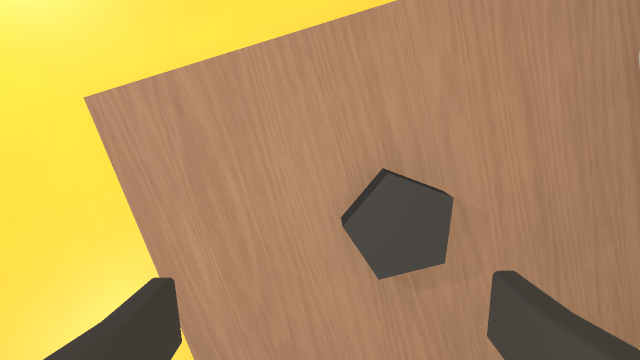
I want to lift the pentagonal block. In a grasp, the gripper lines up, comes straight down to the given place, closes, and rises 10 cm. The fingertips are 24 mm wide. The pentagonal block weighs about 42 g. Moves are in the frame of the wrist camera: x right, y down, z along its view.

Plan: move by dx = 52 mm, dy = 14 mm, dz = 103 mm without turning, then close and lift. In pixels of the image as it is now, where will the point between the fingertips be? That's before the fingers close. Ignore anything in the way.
(409, 265)

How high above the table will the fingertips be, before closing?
7 mm

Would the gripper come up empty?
No
